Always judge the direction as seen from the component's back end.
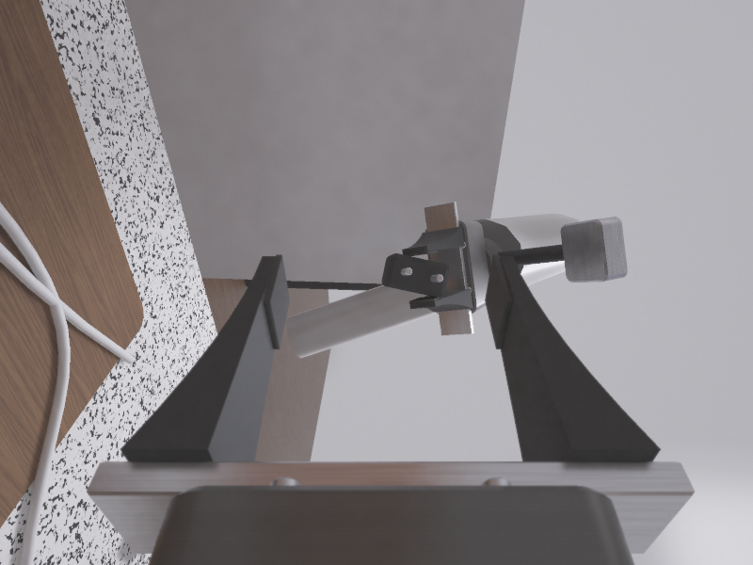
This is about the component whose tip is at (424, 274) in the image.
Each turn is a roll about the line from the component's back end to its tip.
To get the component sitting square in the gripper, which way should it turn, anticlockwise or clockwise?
Clockwise
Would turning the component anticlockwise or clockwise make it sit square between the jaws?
Clockwise
